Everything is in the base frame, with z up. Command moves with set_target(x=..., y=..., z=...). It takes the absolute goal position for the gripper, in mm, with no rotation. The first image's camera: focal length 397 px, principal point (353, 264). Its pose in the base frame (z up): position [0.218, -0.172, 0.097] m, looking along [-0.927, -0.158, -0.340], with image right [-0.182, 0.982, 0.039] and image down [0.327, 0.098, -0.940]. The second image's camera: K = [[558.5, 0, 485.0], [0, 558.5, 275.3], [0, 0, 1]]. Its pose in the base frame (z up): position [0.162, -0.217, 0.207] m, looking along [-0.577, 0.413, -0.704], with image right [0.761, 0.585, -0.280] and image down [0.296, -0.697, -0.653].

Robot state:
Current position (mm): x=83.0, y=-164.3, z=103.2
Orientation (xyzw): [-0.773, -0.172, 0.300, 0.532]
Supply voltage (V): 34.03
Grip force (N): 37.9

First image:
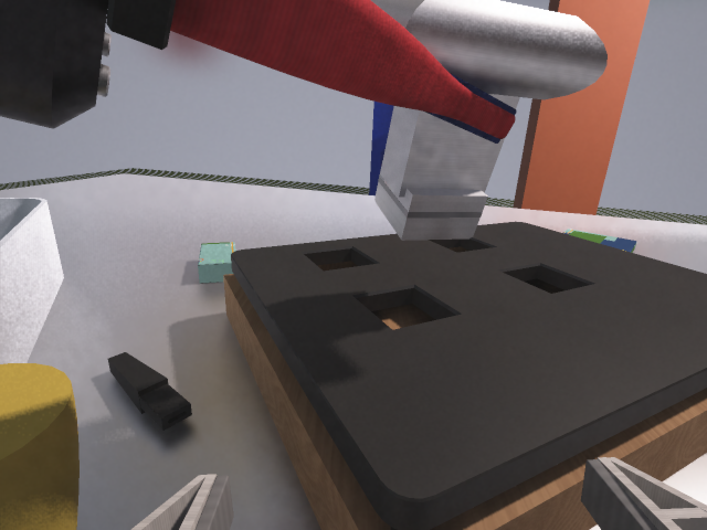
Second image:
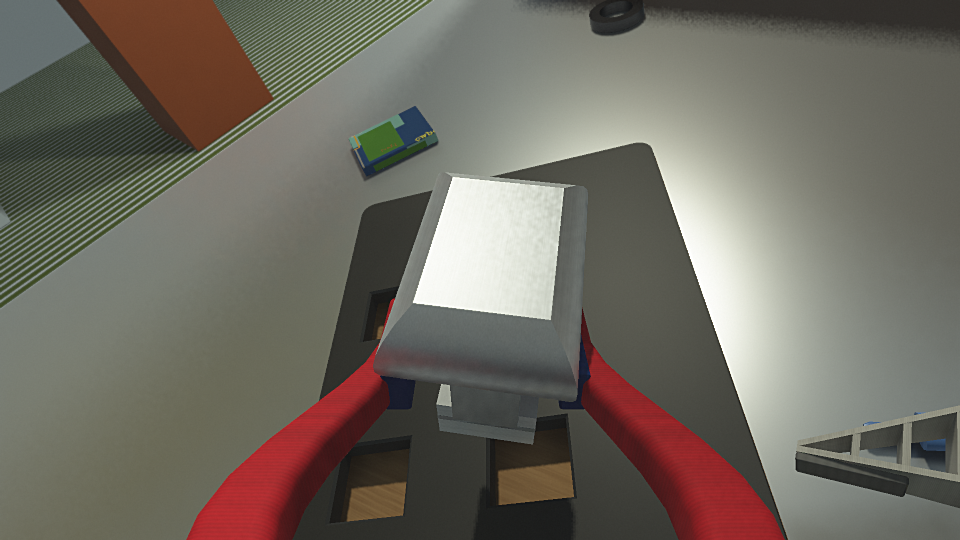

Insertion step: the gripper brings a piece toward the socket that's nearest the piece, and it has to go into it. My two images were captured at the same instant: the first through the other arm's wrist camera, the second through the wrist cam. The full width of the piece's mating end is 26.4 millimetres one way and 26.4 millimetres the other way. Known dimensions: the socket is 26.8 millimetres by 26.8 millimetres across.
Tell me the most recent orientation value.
[-0.773, -0.172, 0.300, 0.532]
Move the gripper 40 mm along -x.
set_target(x=43.0, y=-164.3, z=103.2)
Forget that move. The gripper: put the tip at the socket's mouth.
set_target(x=89.6, y=-167.0, z=73.3)
